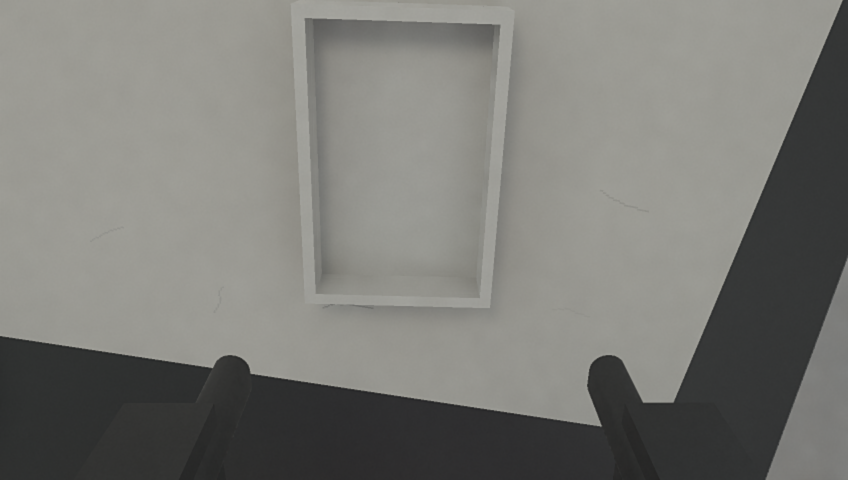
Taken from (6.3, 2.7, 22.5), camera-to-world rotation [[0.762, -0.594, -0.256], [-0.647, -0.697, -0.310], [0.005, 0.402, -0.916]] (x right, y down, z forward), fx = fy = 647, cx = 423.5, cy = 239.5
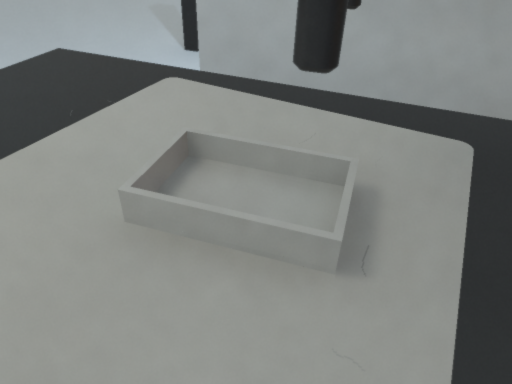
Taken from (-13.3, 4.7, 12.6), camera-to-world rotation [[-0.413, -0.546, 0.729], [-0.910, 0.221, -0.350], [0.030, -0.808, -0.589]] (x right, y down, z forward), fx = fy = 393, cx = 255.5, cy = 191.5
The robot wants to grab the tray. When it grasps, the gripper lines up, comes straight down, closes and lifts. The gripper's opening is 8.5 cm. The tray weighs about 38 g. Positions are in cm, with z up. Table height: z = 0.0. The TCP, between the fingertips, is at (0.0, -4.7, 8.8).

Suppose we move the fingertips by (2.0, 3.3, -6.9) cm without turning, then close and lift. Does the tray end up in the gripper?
No.

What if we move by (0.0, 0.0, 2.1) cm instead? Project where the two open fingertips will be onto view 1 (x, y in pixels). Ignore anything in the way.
(230, 428) and (608, 428)

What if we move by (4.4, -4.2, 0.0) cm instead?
(491, 382) and (820, 382)

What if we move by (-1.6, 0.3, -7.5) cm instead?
(263, 270) and (495, 270)

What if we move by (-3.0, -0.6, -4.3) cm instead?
(232, 355) and (490, 355)

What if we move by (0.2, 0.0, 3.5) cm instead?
(219, 469) and (635, 468)

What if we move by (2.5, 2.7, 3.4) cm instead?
(196, 312) and (658, 312)
